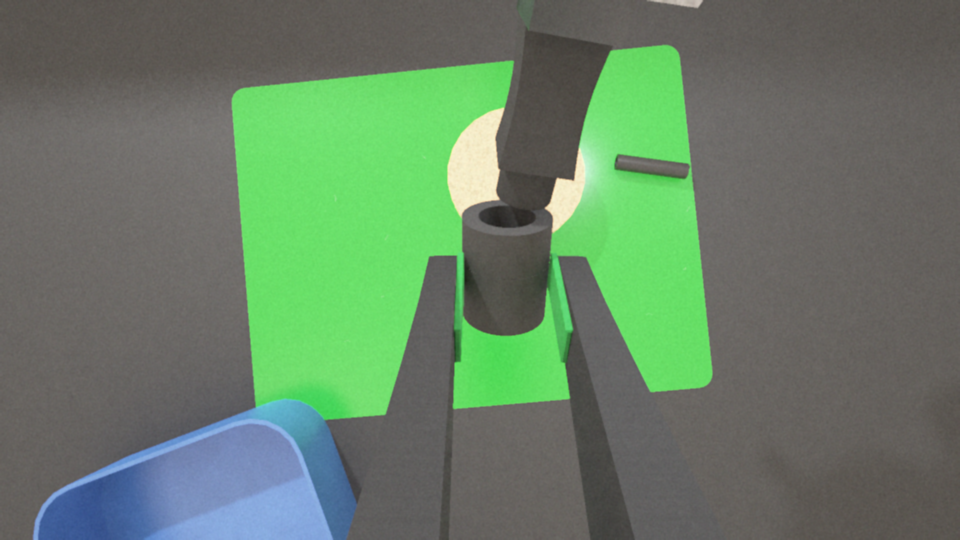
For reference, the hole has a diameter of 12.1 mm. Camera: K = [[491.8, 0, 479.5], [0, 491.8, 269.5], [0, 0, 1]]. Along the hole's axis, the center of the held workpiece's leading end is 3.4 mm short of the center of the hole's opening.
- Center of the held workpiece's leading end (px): (522, 197)
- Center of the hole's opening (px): (507, 216)
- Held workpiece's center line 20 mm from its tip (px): (545, 100)
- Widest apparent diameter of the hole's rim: 58 px
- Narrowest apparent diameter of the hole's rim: 23 px
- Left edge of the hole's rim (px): (478, 215)
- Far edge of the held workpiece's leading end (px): (523, 186)
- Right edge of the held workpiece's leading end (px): (548, 202)
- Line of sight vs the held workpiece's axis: 66 deg
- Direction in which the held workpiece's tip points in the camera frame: [-0.16, 0.82, 0.55]
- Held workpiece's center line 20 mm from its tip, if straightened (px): (528, 97)
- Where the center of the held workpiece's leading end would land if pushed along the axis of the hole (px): (521, 212)
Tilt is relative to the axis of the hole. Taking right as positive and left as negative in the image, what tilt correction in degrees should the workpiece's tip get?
9°
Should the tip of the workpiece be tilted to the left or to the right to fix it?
The tip should be tilted to the right.
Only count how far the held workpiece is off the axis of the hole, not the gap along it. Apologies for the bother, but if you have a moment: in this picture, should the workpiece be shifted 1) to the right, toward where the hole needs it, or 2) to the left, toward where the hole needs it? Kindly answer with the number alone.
2
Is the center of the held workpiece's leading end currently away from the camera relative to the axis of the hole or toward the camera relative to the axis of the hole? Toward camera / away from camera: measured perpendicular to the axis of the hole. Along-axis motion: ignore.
Away
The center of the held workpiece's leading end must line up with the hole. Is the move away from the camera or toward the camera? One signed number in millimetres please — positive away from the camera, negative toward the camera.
-2.3
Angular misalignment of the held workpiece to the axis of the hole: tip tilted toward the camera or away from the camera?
Away
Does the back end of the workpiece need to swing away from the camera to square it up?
Yes
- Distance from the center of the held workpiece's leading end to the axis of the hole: 3.8 mm
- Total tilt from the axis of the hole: 10 deg
